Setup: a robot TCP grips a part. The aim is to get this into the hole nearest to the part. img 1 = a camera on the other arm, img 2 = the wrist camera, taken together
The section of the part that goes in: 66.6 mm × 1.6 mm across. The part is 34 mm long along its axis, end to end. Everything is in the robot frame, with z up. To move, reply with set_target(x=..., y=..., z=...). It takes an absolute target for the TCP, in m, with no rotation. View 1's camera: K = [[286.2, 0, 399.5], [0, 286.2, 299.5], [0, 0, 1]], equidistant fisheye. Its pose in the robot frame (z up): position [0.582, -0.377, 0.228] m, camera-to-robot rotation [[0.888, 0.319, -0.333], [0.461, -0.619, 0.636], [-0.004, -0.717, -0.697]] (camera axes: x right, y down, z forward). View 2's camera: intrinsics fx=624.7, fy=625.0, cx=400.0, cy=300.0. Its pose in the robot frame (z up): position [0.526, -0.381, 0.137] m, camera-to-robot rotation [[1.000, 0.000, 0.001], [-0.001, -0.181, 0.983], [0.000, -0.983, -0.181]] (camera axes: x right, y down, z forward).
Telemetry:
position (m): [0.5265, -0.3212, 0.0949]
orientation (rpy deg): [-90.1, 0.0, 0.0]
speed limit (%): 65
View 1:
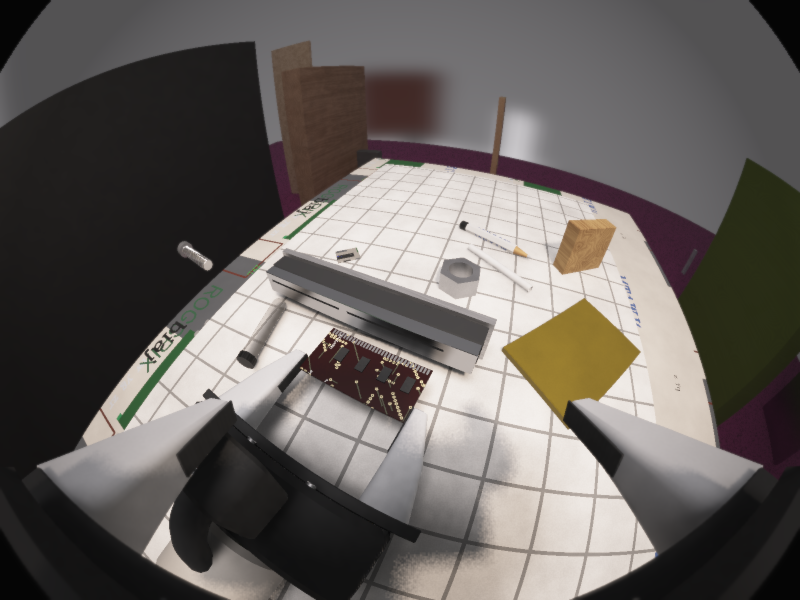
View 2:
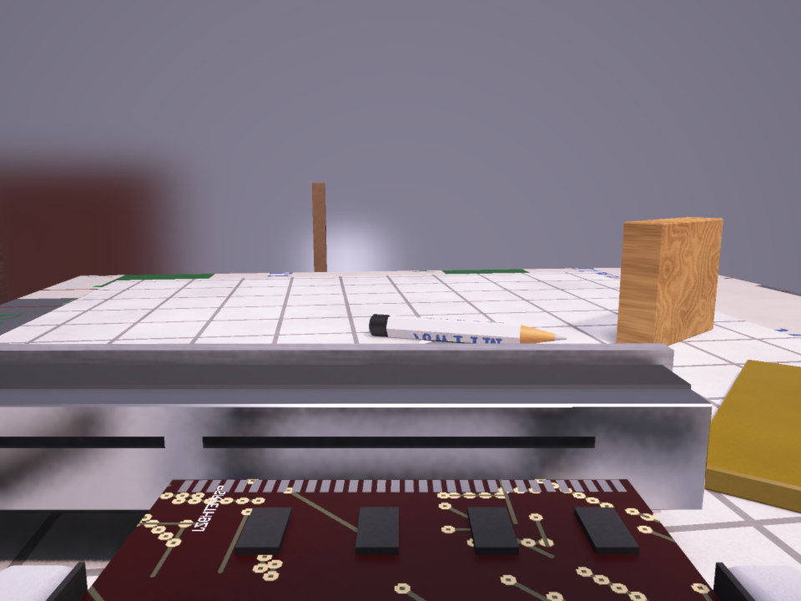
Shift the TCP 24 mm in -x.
set_target(x=0.5025, y=-0.3212, z=0.0949)
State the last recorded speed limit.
65%
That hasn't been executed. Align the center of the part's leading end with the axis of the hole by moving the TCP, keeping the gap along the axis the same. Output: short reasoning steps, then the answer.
Now at [0.5265, -0.3212, 0.0949]
Move by [-0.0002, 0.0000, -0.0001]
x: 0.5265 - 0.0002 = 0.5263
y: -0.3212 + 0.0000 = -0.3212
z: 0.0949 - 0.0001 = 0.0948
=> set_target(x=0.5263, y=-0.3212, z=0.0948)
